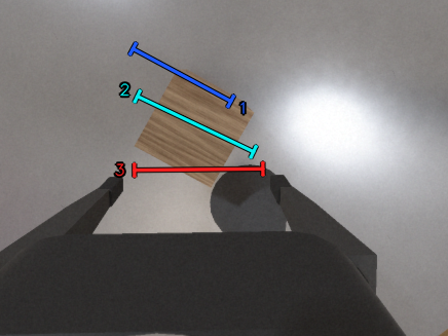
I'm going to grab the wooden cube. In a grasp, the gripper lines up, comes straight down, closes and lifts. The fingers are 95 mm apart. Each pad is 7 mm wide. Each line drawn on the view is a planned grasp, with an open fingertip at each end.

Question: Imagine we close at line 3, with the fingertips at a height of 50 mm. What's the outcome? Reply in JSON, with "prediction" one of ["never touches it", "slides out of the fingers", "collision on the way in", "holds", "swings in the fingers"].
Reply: {"prediction": "slides out of the fingers"}
